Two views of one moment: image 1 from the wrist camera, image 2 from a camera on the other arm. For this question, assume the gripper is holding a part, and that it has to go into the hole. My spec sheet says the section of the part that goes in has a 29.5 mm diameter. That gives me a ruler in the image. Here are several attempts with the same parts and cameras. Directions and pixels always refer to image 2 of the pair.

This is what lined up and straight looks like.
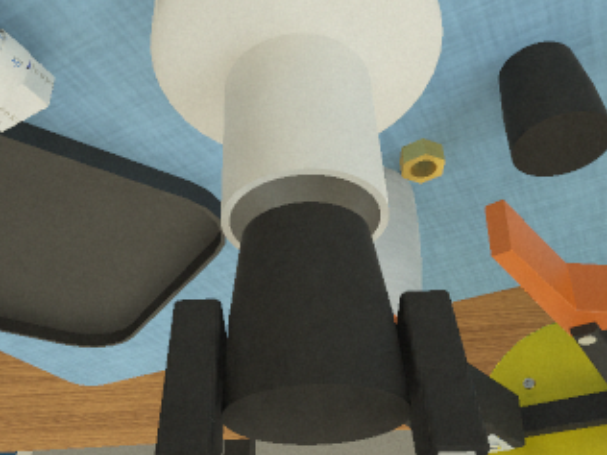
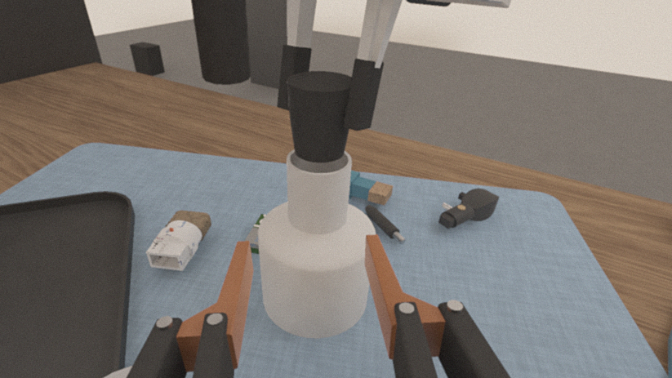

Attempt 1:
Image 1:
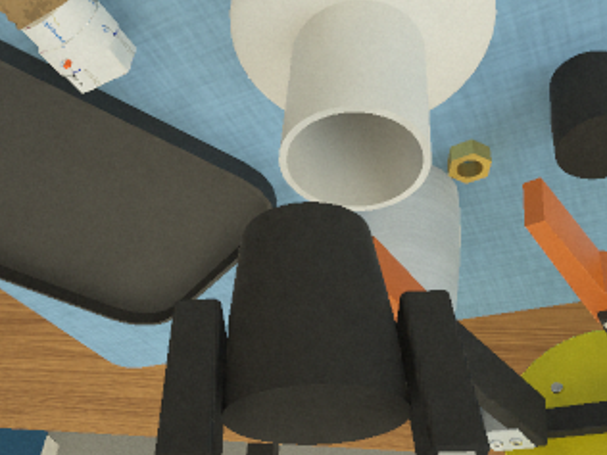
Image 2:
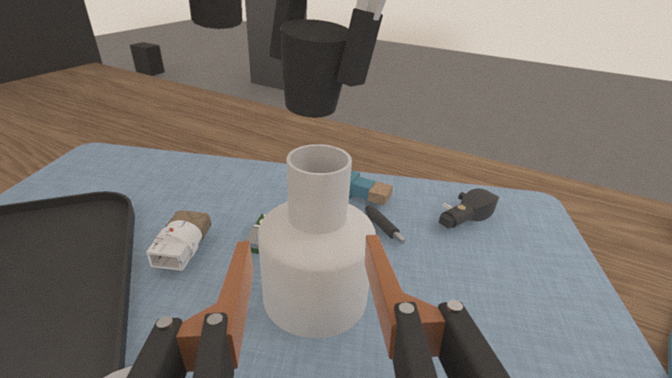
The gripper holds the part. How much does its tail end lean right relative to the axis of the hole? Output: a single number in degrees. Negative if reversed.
4
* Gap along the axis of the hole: 0.0249 m

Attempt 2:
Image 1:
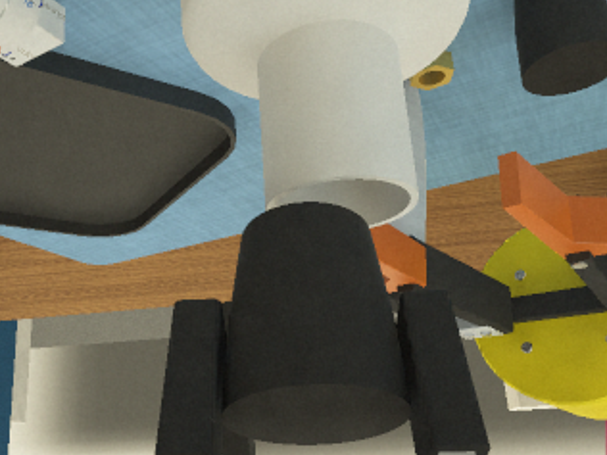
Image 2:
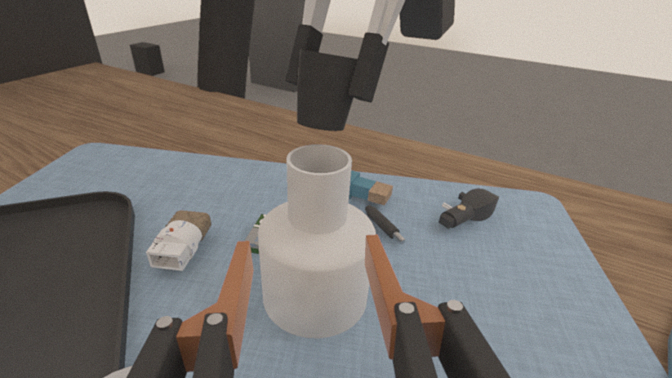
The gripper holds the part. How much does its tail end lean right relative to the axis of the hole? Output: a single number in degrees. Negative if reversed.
7
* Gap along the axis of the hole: 0.0115 m

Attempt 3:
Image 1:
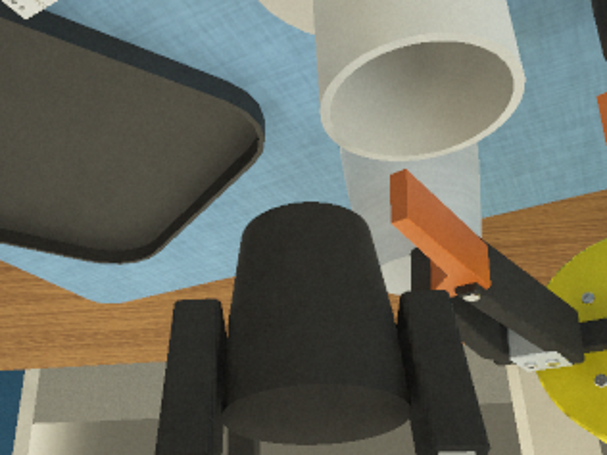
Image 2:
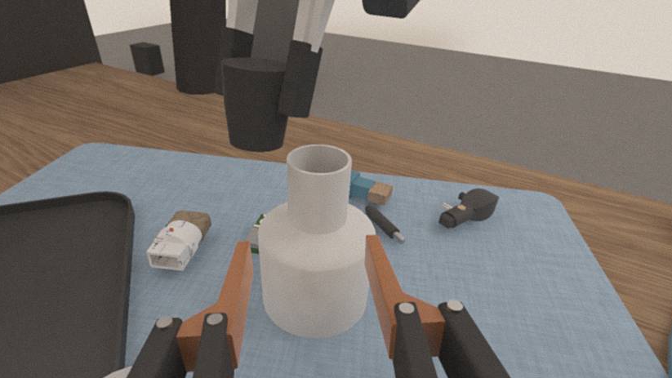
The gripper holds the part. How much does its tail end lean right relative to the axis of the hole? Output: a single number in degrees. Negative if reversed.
5
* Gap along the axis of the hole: 0.0124 m
